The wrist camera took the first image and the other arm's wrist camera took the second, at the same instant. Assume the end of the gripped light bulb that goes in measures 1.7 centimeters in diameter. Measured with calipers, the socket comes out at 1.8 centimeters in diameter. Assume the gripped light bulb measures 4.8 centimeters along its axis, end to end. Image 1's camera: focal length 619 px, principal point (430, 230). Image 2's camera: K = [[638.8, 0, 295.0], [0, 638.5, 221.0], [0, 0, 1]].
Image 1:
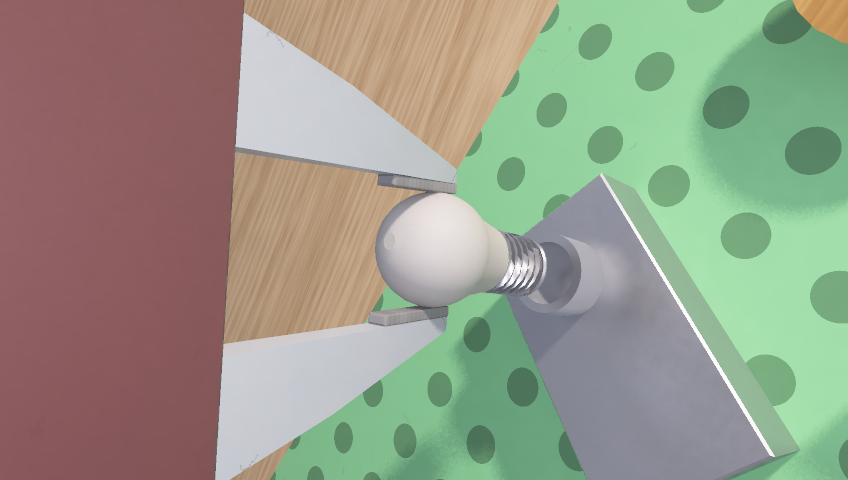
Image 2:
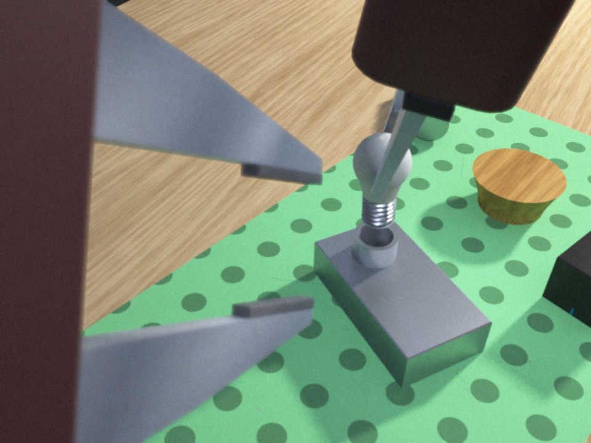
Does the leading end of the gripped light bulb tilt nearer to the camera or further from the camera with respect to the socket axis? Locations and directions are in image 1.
nearer
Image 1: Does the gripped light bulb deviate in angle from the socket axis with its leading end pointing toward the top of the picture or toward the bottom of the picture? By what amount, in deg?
up, 1 degree
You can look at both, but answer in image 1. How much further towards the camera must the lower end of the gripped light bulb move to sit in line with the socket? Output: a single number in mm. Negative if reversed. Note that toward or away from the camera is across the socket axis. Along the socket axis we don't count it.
0.1
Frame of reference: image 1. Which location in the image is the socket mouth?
(545, 272)
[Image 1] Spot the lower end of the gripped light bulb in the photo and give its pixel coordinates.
(523, 267)
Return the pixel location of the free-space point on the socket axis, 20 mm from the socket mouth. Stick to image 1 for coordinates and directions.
(503, 263)
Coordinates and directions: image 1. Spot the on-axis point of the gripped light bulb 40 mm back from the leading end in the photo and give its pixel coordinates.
(416, 246)
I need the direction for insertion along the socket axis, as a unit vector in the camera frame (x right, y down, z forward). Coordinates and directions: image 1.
[0.69, 0.18, 0.70]
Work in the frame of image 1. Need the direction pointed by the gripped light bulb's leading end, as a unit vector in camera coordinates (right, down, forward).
[0.72, 0.16, 0.68]
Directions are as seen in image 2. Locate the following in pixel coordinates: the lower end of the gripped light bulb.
(377, 218)
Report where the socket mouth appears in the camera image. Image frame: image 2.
(376, 235)
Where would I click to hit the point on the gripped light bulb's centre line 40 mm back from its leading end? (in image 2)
(382, 152)
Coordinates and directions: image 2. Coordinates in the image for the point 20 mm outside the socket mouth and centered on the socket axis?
(379, 204)
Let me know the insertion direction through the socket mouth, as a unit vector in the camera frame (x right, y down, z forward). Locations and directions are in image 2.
[-0.01, 0.76, 0.65]
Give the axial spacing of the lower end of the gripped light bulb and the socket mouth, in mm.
10.8 mm
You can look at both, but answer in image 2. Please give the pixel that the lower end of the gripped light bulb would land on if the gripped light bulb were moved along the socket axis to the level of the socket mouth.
(375, 234)
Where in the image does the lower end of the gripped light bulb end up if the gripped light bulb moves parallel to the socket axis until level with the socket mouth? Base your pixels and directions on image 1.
(545, 272)
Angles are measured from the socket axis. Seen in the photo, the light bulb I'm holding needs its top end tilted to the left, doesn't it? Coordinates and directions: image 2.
No
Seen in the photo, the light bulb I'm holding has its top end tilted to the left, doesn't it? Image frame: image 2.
Yes
